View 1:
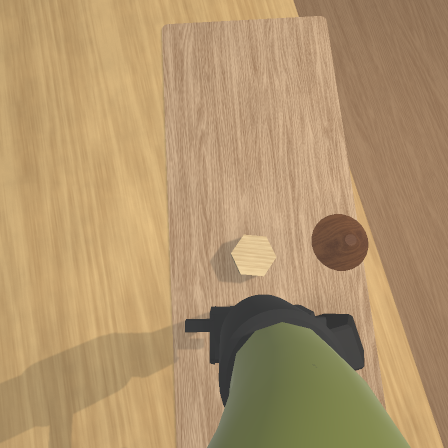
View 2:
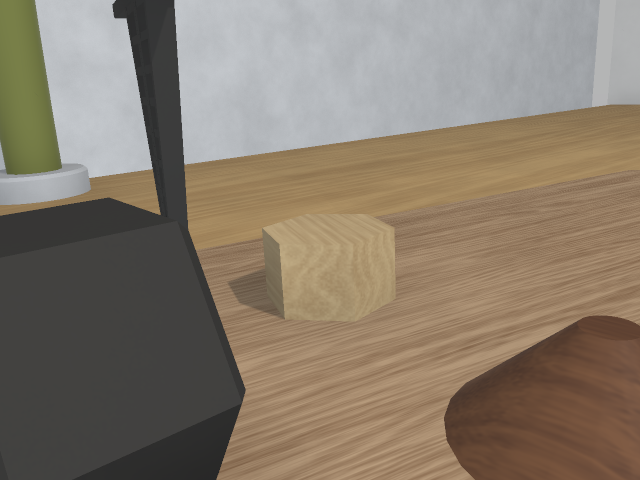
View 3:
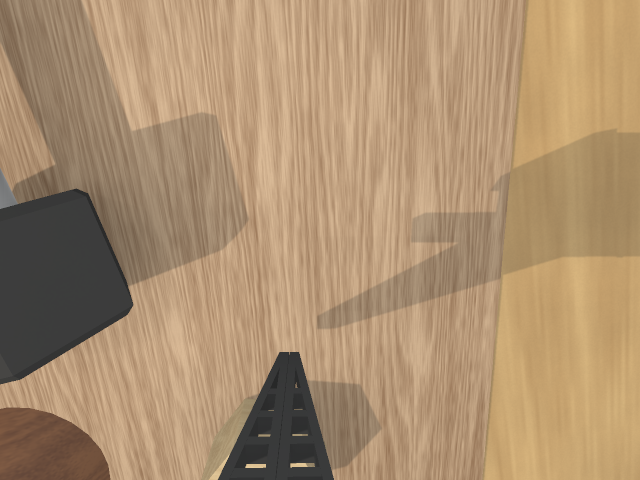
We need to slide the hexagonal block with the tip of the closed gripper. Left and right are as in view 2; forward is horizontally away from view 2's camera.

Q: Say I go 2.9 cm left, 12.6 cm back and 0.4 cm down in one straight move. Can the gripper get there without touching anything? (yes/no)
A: no
